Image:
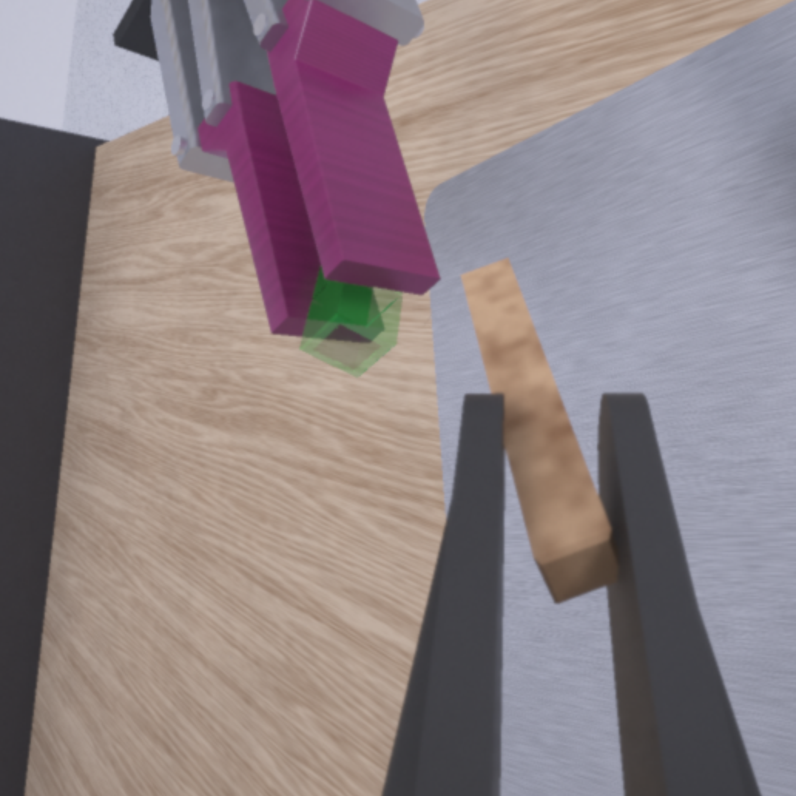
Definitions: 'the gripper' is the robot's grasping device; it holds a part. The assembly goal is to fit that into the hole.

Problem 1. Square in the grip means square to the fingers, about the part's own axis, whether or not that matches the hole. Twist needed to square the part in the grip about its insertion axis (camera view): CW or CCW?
CW
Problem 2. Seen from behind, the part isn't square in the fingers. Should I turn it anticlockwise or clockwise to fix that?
clockwise
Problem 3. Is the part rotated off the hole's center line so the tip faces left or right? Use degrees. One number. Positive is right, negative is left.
-7.9
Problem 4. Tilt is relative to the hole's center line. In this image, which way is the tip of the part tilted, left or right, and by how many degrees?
Left, 7.9 degrees
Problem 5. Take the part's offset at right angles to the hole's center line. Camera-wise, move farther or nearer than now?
Farther
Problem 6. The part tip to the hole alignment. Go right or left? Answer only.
Left
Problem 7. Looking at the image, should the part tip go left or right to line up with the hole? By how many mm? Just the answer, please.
Left, 21 mm
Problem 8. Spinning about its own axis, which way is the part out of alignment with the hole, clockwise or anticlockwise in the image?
It's out clockwise.
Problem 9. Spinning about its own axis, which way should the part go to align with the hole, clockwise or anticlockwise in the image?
It should go anticlockwise.
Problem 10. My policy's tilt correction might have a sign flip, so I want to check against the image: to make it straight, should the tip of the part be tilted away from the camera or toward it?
The tip should be tilted toward the camera.
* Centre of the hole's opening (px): (347, 348)
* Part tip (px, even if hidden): (491, 284)
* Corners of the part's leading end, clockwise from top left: (464, 274), (505, 259), (517, 293), (478, 307)
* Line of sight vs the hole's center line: 49.1 degrees
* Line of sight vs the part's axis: 32.8 degrees
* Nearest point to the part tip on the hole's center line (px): (341, 378)
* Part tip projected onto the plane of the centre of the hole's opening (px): (491, 254)
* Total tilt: 15.2 degrees
